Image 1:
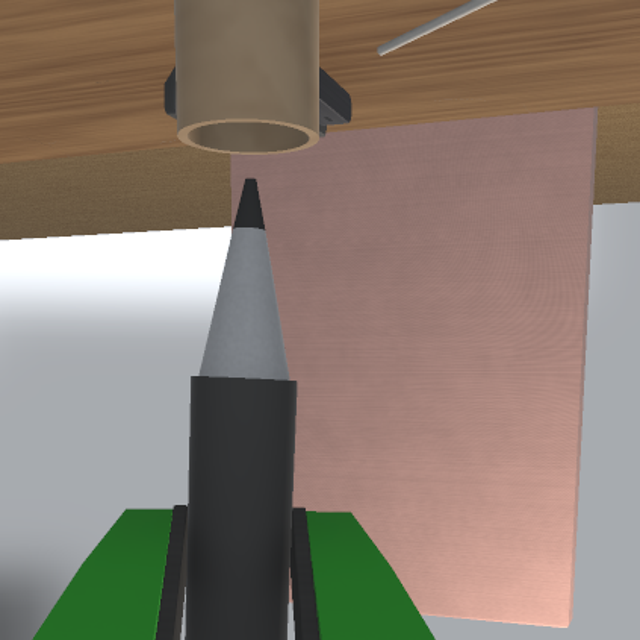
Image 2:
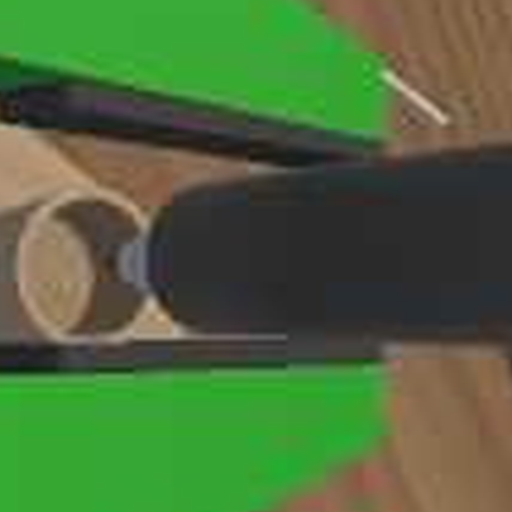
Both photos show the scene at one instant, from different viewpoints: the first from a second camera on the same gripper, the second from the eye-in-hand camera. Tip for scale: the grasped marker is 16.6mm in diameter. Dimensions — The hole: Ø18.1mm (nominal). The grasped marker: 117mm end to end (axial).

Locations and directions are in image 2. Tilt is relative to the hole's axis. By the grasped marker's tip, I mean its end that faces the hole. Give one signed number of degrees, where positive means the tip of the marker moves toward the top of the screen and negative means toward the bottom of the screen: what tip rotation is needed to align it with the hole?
-2
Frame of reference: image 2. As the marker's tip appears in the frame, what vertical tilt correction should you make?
Tip tilted down
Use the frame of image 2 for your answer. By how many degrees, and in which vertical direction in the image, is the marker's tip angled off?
2° up
